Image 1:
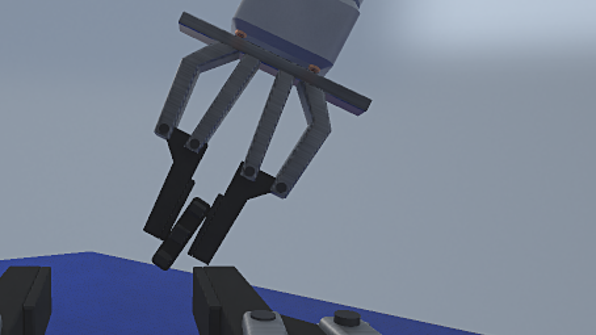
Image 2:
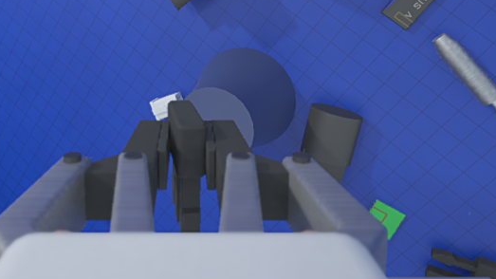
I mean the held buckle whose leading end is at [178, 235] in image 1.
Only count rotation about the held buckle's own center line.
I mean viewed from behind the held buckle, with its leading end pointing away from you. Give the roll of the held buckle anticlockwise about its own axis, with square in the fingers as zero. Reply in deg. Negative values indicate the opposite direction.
+7
